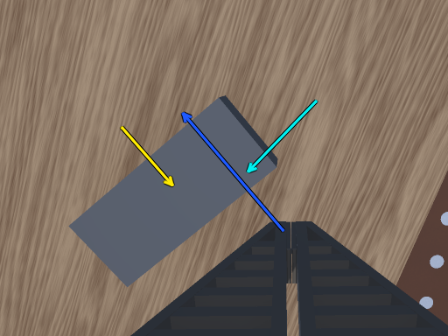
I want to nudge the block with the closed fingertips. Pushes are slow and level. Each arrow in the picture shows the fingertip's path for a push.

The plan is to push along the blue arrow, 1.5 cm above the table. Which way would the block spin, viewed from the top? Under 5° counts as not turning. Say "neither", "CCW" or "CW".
CCW
